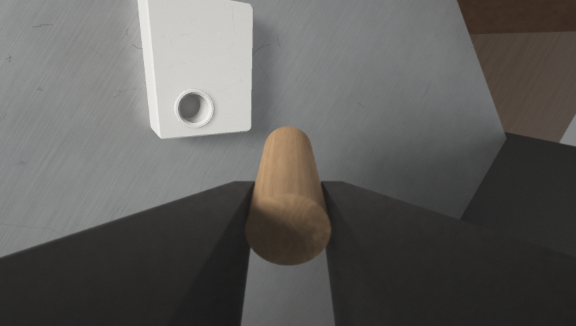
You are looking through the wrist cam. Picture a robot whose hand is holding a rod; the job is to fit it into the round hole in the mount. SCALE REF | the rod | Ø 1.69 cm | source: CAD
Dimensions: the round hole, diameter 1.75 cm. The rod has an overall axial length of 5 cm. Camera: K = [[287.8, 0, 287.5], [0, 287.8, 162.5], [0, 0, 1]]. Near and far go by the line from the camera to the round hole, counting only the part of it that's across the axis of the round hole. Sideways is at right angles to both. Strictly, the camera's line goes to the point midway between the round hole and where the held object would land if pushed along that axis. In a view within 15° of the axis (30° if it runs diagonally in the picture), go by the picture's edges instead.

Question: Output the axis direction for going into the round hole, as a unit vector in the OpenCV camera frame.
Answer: [-0.56, -0.31, 0.77]
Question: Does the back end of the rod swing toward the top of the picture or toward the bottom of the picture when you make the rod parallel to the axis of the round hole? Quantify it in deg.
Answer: 18° up
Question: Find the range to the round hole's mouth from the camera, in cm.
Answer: 18.5 cm
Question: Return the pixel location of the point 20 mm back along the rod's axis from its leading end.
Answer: (287, 171)
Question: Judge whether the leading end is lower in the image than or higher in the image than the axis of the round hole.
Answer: Higher
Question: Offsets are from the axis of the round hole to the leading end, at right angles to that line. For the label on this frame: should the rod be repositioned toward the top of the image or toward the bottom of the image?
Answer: Bottom
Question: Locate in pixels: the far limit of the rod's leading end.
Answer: (306, 163)
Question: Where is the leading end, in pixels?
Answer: (287, 149)
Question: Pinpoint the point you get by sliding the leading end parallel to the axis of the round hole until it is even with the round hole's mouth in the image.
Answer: (201, 106)
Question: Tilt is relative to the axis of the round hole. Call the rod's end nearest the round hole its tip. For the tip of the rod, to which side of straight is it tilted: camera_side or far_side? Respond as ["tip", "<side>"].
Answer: ["tip", "far_side"]
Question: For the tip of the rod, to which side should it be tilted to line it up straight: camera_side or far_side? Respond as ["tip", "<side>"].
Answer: ["tip", "camera_side"]
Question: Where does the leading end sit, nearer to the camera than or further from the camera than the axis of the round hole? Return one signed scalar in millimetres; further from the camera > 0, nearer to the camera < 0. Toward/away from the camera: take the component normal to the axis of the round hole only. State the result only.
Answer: 2.5
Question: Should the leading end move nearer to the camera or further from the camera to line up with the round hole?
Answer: Nearer
